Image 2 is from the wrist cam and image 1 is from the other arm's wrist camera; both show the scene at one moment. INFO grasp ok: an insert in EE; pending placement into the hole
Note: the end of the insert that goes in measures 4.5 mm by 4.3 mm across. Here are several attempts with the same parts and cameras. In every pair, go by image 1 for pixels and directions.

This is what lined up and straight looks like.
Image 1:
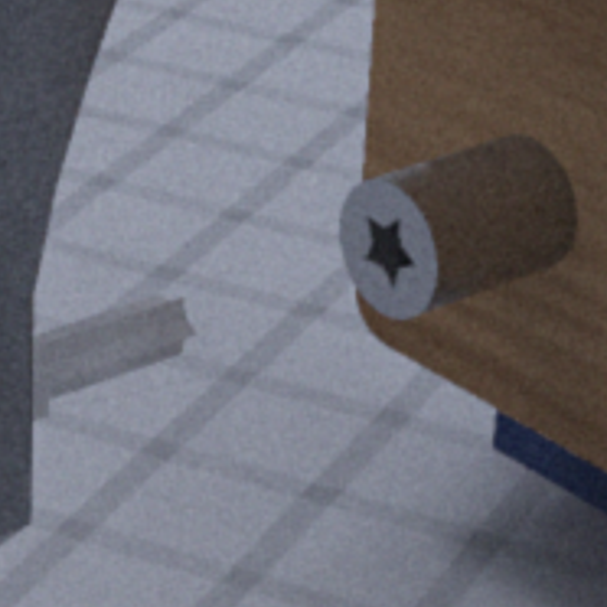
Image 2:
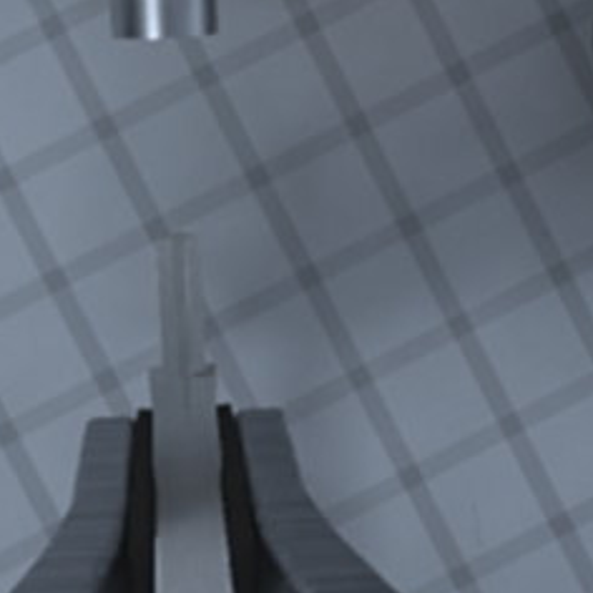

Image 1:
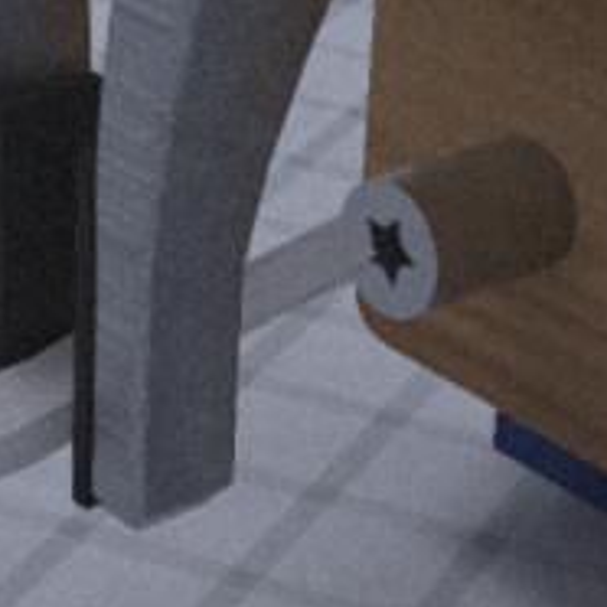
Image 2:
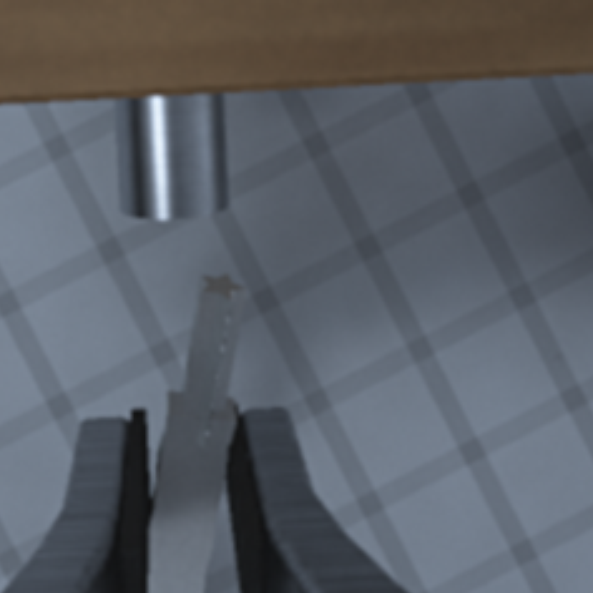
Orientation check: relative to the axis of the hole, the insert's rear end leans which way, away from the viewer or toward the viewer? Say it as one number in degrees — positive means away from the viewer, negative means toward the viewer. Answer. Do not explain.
18

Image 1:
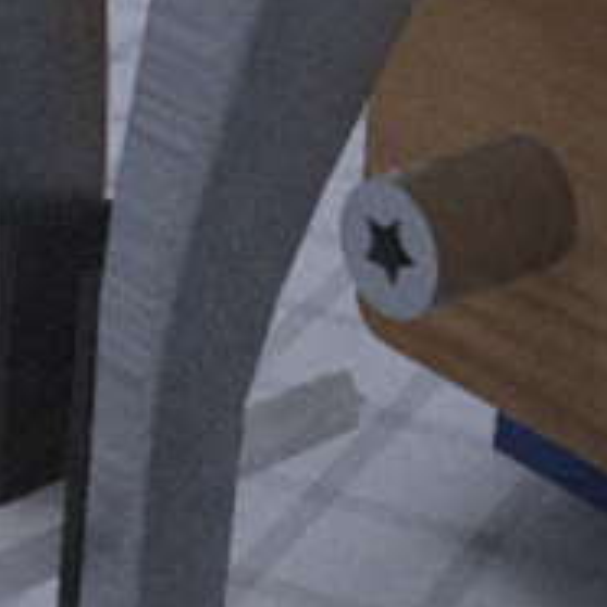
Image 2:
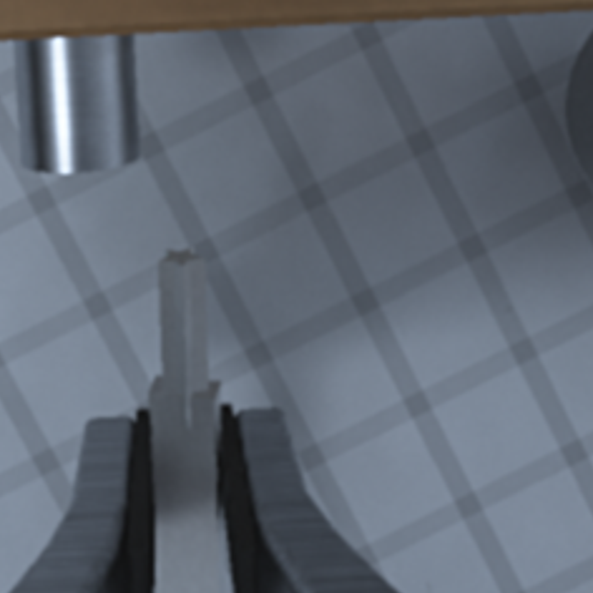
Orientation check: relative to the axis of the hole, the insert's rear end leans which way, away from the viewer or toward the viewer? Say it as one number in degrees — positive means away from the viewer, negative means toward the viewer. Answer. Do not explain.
4

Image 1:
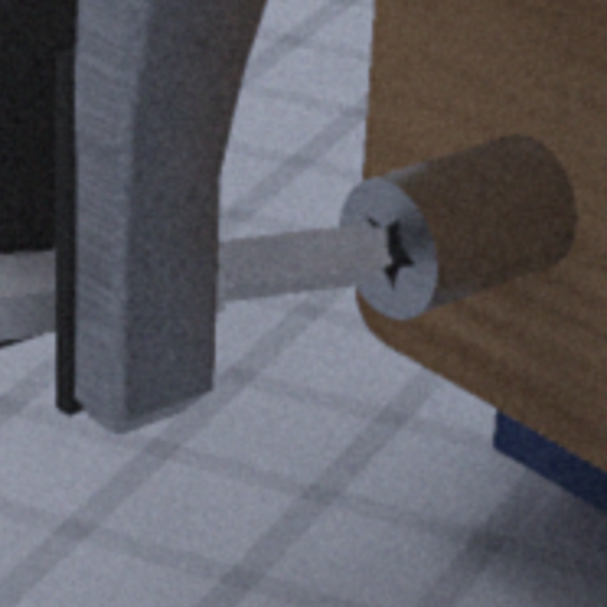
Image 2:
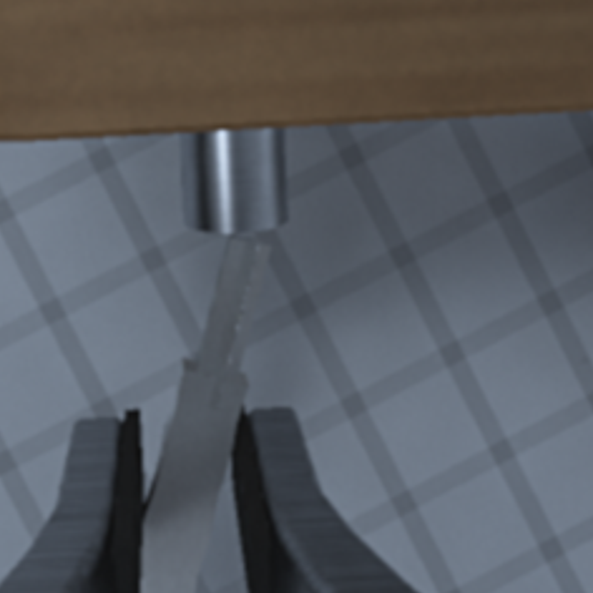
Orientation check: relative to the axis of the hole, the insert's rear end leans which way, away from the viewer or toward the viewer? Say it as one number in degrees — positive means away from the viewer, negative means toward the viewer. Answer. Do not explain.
14

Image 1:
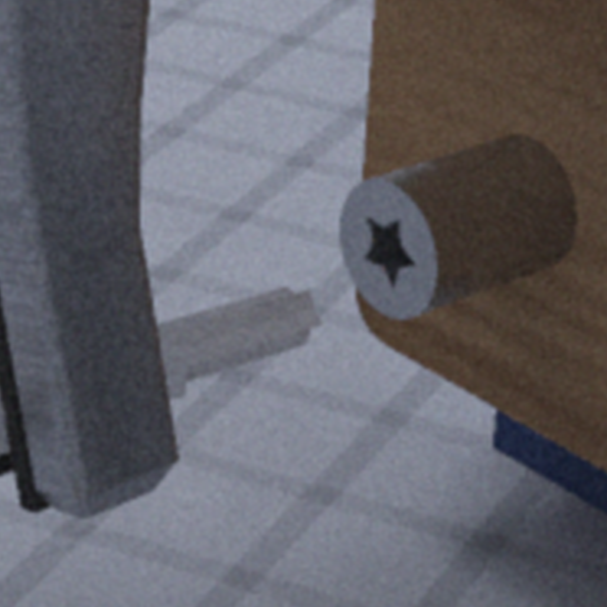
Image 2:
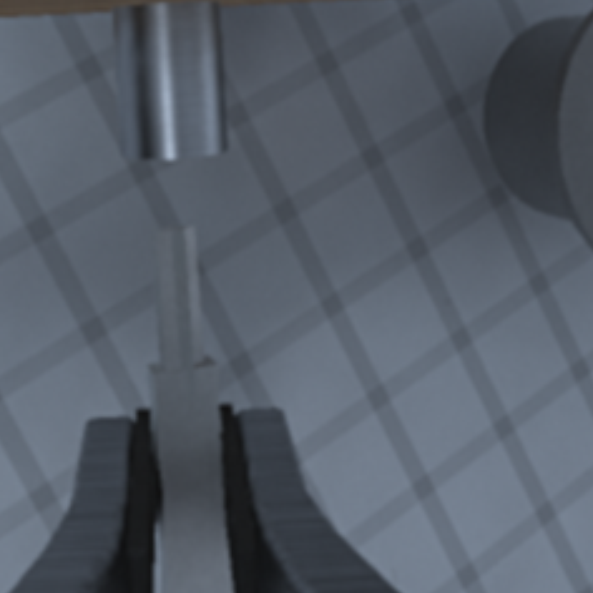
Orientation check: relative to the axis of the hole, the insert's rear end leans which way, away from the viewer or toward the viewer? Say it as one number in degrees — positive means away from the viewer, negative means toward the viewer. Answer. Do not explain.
-1

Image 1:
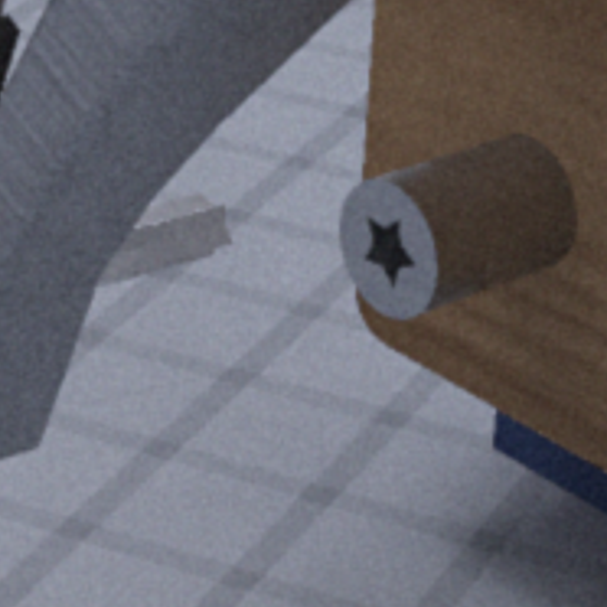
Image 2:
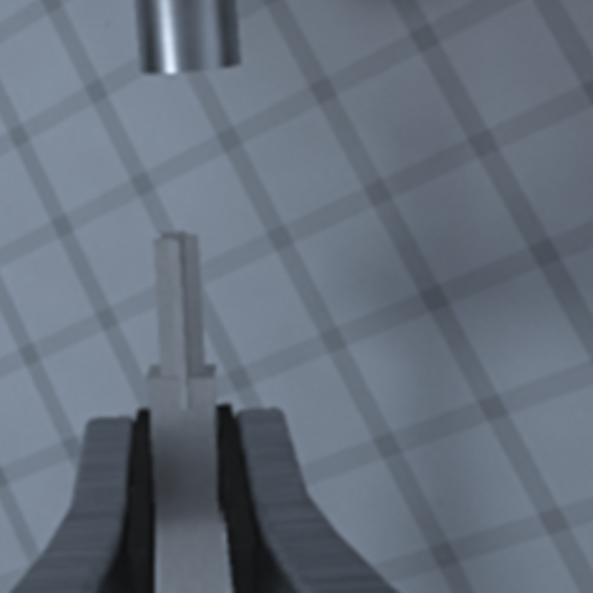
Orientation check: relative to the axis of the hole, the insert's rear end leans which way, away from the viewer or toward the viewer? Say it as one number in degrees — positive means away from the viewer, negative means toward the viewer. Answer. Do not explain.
1
